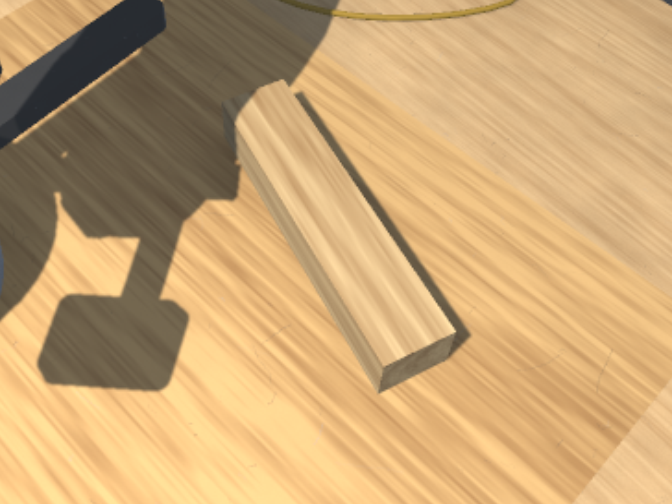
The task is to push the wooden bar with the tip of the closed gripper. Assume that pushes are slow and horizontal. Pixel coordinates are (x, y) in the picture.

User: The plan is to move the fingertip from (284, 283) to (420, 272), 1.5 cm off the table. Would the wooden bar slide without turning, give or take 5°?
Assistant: No

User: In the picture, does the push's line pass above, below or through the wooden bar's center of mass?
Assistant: Below it

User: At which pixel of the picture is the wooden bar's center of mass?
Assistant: (326, 222)

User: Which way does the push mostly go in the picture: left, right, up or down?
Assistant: right
